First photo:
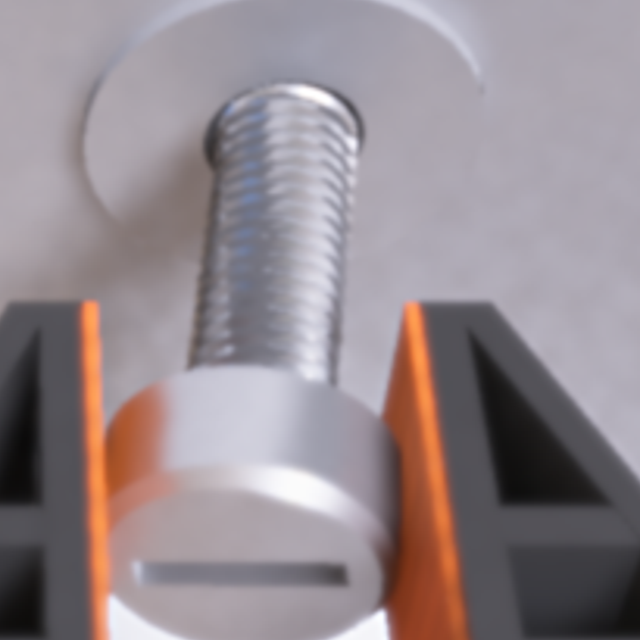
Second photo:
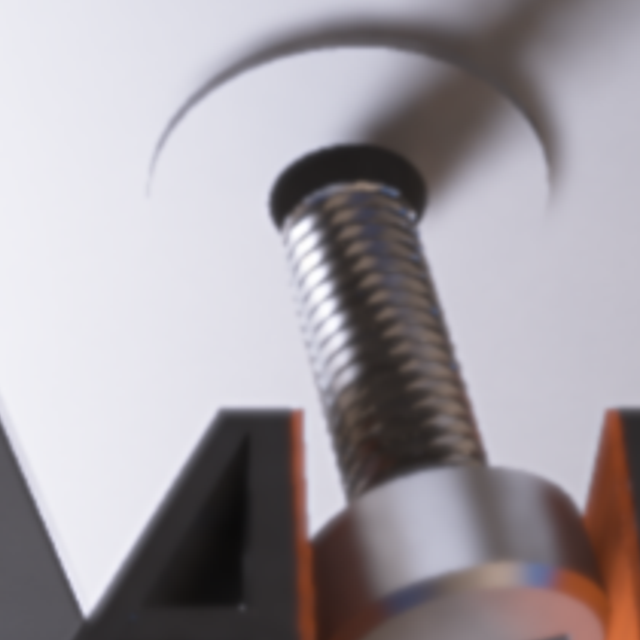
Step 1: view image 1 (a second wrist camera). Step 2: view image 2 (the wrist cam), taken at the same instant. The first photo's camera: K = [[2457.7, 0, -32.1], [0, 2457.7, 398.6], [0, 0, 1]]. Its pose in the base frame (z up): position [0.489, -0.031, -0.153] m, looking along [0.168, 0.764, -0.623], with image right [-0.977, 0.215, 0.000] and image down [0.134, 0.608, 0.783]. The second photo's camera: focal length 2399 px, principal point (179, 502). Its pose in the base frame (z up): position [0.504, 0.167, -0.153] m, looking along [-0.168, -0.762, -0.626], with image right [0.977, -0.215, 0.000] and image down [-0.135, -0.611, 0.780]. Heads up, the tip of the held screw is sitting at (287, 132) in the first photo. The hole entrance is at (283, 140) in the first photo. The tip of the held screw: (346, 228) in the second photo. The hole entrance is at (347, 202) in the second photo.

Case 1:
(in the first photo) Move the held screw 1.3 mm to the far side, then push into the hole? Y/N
No. Tilt the held screw's rear end 9° right and 2° to the far side, pivoting on its leading end. Then make that move, and slide it straight in.
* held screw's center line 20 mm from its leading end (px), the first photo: (258, 403)
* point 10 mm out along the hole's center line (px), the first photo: (298, 271)
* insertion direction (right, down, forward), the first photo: [0.00, -0.78, 0.62]
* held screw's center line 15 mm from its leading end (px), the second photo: (401, 426)
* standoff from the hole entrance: 0.7 mm
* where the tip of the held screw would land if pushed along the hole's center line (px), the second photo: (345, 219)
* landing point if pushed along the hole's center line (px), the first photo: (286, 123)

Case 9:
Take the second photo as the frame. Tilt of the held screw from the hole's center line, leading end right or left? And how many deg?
9° left

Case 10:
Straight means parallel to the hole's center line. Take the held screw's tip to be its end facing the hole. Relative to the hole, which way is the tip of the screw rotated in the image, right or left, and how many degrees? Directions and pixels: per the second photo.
Left, 9 degrees
